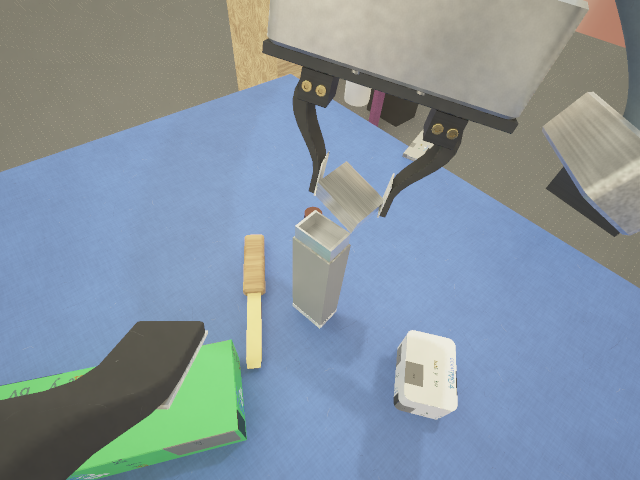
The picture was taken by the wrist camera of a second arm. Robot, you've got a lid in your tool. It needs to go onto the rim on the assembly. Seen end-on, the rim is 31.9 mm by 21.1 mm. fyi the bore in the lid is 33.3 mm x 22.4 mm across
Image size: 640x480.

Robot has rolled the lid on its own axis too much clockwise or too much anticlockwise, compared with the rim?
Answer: clockwise

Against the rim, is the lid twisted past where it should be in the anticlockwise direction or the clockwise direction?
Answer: clockwise

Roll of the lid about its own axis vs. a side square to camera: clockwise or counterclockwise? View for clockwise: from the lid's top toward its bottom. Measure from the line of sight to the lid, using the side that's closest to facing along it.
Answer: clockwise

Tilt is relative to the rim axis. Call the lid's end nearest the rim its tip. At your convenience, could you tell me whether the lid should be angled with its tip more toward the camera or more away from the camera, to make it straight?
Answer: Toward

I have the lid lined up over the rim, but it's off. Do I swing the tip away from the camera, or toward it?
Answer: Toward the camera.

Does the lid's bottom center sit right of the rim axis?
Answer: yes

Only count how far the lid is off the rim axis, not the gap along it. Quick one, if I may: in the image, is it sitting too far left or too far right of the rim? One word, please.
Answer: right

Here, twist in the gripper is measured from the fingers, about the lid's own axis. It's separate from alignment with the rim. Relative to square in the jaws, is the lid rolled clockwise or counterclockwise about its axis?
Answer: clockwise

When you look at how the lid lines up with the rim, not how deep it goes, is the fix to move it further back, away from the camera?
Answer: No

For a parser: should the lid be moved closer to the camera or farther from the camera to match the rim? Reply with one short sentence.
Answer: It should be moved closer to the camera.

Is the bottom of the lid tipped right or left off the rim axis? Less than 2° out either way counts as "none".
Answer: left

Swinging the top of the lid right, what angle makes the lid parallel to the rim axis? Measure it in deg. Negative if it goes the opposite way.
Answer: -9

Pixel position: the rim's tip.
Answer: (322, 229)

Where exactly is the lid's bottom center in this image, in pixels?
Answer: (345, 202)

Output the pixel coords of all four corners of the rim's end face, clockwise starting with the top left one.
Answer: (295, 225), (315, 209), (350, 233), (331, 251)

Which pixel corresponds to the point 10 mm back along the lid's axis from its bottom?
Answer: (349, 196)

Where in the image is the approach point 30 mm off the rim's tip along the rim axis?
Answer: (326, 197)

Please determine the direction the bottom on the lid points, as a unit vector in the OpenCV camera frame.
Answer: [-0.17, 0.34, 0.93]

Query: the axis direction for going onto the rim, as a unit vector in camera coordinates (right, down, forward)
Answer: [-0.06, 0.61, 0.79]

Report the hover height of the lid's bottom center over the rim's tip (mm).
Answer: 7.4

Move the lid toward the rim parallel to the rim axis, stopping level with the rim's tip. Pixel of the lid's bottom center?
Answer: (344, 210)

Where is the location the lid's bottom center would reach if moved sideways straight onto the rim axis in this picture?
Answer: (323, 222)
